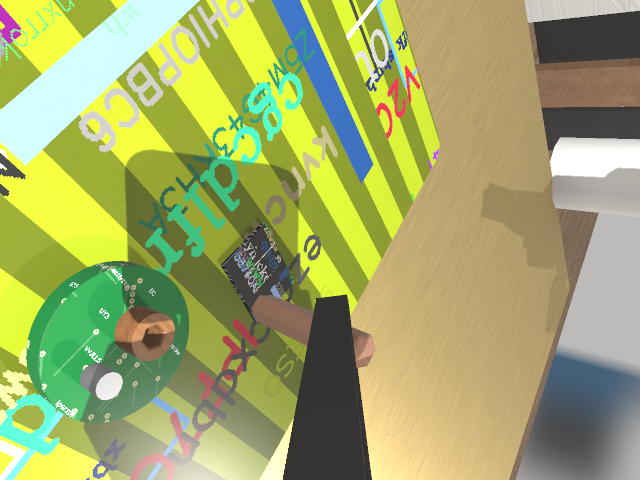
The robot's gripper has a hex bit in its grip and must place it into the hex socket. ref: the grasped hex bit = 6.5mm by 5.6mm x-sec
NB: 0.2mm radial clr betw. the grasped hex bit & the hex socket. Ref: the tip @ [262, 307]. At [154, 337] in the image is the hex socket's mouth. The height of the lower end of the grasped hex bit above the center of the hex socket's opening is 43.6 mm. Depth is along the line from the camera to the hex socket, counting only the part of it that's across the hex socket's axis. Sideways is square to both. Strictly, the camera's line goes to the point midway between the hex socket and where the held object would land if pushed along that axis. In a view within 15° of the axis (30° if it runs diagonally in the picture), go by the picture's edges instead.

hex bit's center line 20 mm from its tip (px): [322, 333]
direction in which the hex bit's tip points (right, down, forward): [-0.64, -0.14, 0.75]
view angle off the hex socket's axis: 39°
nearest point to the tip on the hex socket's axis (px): [264, 389]
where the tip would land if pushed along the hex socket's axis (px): [148, 269]
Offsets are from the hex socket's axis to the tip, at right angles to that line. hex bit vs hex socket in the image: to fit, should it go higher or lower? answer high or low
low
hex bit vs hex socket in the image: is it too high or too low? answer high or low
high
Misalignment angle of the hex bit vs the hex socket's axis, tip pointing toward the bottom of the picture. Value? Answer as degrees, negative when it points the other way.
-4
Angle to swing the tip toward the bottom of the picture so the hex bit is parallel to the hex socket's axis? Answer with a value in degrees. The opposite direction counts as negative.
+4
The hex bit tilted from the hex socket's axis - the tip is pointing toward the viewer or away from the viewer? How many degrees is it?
11° away
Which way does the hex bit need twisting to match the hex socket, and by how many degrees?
Counterclockwise, 15°
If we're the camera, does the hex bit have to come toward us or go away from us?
away from us
